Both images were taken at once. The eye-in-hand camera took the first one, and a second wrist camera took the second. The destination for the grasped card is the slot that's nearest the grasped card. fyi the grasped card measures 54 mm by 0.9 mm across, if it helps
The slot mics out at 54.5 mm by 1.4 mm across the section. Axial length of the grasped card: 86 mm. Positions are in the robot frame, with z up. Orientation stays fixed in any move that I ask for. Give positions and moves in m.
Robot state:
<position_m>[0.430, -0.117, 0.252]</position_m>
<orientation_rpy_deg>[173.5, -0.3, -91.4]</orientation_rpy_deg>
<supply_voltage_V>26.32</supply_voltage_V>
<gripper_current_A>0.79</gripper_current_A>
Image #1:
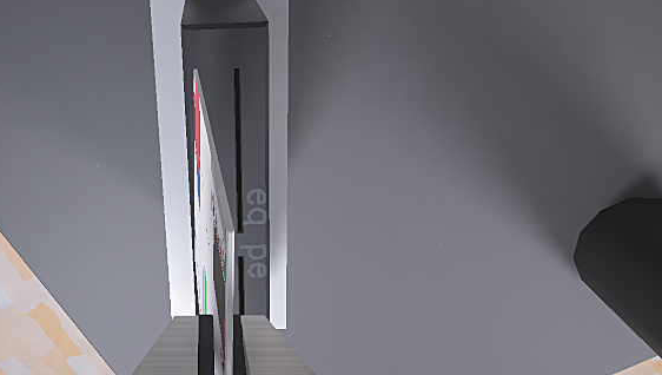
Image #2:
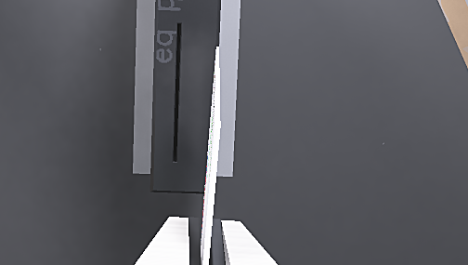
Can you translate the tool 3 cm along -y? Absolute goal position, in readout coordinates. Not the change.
[0.430, -0.147, 0.252]
